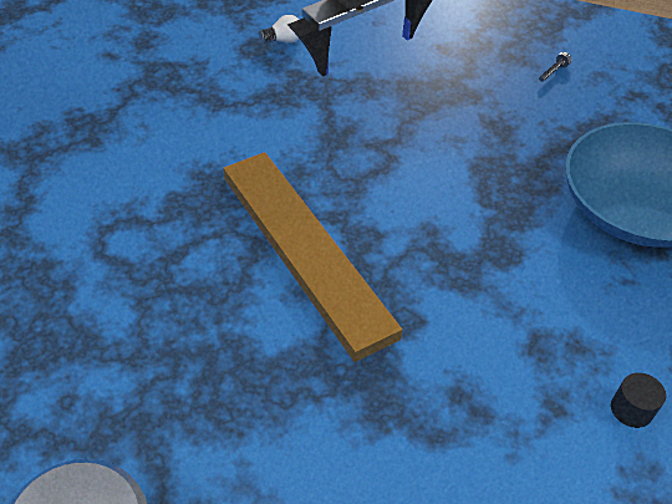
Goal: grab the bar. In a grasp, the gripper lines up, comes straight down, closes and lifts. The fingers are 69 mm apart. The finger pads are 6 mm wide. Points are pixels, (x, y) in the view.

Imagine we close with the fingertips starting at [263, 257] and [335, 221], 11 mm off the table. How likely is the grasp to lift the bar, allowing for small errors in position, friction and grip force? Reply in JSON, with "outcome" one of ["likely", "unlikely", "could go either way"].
{"outcome": "could go either way"}
